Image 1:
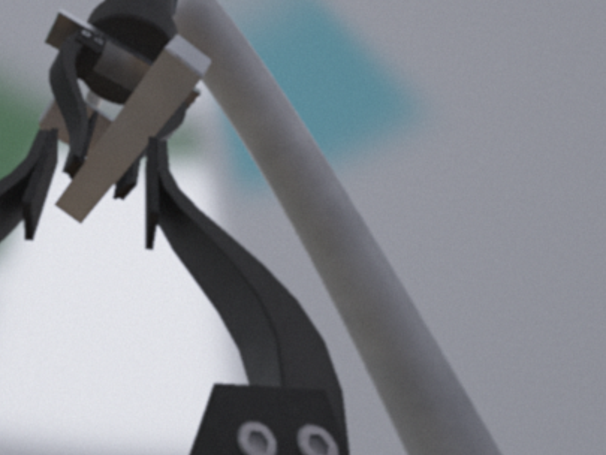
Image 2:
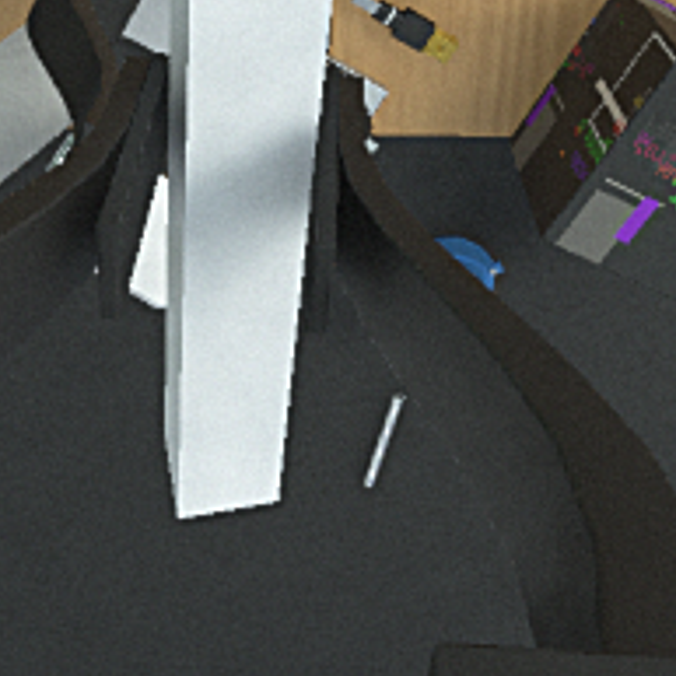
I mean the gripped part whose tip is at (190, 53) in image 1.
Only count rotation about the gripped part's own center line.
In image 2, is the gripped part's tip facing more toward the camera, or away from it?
Away
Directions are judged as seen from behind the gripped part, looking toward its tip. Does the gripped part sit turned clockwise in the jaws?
No
